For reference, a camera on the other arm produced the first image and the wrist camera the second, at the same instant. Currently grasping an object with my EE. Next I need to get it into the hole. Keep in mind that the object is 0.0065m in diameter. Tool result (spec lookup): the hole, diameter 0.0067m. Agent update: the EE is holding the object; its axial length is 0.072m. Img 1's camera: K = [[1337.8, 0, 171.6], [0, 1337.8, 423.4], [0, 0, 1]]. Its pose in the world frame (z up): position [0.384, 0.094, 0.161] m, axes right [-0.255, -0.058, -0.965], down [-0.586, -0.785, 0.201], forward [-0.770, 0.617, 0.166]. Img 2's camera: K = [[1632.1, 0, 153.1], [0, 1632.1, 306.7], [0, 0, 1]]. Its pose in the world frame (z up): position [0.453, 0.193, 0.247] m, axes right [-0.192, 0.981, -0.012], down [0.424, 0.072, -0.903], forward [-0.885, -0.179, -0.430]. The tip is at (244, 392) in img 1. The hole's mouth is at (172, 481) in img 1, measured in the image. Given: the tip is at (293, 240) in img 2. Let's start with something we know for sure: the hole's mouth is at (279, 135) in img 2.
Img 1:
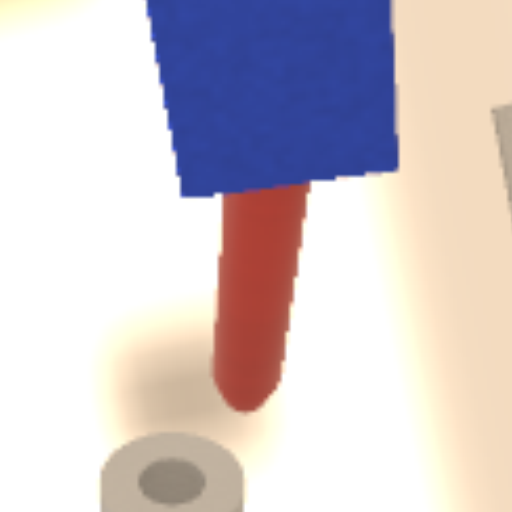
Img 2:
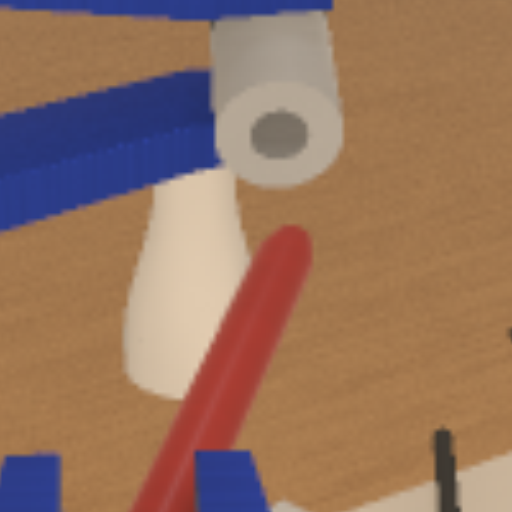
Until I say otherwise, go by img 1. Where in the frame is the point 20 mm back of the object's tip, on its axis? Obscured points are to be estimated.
(257, 269)

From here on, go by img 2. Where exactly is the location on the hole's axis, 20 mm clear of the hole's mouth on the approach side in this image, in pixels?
(289, 244)

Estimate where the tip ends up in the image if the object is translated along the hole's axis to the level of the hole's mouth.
(287, 184)

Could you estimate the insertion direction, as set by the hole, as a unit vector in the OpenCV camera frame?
[0.00, -0.65, 0.76]

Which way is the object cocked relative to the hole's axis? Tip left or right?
Right

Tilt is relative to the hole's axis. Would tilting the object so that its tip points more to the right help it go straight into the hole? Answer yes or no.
no

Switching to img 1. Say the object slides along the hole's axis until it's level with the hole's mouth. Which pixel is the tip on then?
(240, 472)

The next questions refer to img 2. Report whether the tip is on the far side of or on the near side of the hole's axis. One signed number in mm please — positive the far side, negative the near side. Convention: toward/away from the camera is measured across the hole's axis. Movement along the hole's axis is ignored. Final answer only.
+7

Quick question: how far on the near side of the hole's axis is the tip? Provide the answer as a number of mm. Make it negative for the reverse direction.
-7

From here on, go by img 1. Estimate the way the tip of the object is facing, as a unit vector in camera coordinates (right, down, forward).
[-0.01, 0.49, 0.87]

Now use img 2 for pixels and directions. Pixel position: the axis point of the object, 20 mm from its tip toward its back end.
(240, 354)

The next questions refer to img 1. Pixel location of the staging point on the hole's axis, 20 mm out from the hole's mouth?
(172, 321)

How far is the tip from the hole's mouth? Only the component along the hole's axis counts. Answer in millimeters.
10 mm

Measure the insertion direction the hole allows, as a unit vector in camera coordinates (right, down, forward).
[0.00, 0.75, 0.66]

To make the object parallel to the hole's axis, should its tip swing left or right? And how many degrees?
1° right
